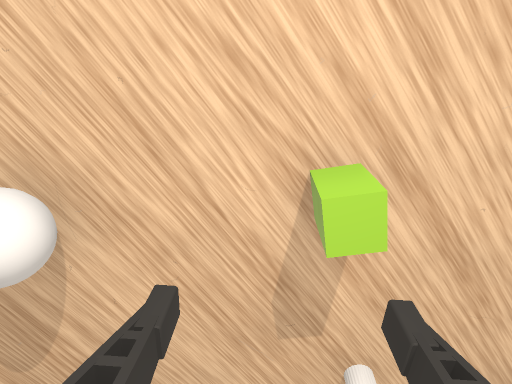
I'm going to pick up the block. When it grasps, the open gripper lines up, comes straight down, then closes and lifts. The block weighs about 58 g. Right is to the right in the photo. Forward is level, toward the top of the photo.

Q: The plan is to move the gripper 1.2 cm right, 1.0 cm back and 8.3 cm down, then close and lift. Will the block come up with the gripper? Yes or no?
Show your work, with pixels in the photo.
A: Open fingertips: [233, 224] and [355, 231]
Their height above the table: 2.3 cm
Way in: a finger hits the block at [386, 246].
Answer: No
